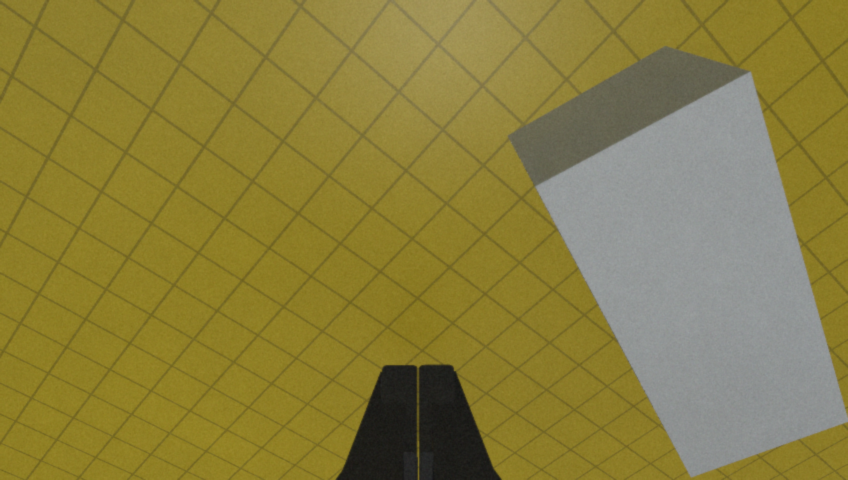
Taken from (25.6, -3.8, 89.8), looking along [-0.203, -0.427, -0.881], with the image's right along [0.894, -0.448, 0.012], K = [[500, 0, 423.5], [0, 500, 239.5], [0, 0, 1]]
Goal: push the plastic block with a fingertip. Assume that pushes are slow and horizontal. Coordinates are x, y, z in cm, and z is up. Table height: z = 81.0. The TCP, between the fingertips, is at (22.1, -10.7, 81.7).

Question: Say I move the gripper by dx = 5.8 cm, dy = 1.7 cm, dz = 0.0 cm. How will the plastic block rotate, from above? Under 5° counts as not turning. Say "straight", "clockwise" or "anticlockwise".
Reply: clockwise

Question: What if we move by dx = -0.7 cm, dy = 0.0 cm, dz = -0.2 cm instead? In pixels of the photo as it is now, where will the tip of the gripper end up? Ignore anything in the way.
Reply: (389, 387)

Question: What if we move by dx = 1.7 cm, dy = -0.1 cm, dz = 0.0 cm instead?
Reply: (491, 355)

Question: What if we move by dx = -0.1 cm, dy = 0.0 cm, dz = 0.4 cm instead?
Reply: (415, 397)
